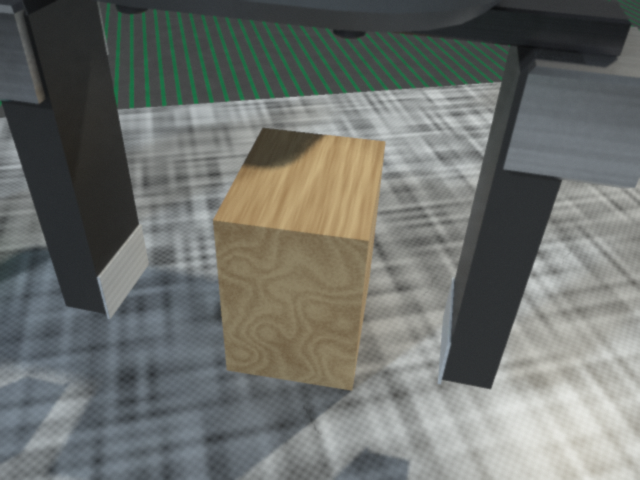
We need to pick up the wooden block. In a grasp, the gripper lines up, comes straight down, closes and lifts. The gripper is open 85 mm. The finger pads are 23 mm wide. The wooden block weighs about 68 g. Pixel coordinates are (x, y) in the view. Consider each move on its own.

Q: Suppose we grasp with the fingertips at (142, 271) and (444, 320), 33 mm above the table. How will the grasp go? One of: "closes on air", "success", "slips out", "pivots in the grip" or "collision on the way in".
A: success

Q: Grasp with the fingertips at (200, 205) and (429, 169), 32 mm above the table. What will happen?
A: It slips out as the fingers close.

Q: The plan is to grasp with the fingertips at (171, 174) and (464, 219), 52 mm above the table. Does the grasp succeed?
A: Yes

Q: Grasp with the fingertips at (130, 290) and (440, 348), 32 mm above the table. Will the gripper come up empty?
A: No.

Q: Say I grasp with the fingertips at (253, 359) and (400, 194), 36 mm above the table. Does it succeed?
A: Yes

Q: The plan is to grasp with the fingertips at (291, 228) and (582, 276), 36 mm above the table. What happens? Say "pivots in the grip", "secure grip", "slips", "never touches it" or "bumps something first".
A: bumps something first

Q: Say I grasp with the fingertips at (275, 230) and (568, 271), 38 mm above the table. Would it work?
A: No.

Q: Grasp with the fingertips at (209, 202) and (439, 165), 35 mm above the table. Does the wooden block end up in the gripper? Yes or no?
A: No

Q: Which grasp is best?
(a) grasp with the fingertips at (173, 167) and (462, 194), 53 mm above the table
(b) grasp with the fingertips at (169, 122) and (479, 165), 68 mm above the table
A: (a)

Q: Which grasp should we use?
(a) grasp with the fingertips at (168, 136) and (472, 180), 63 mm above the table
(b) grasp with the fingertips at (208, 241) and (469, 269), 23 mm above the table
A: (b)
